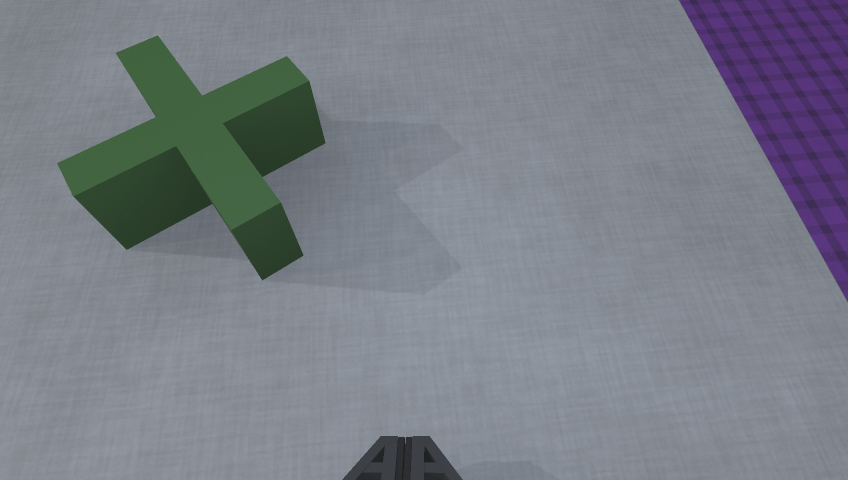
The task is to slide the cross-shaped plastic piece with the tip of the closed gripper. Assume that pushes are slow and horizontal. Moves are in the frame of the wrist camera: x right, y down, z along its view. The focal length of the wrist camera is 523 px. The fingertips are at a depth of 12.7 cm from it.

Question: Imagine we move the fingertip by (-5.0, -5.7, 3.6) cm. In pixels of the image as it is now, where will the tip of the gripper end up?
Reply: (249, 215)

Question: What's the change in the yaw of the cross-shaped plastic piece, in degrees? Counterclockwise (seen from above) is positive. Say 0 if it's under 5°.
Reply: 0

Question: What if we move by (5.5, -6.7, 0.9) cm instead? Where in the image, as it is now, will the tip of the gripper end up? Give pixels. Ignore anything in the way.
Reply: (616, 173)

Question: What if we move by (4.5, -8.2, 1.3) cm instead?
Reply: (575, 118)
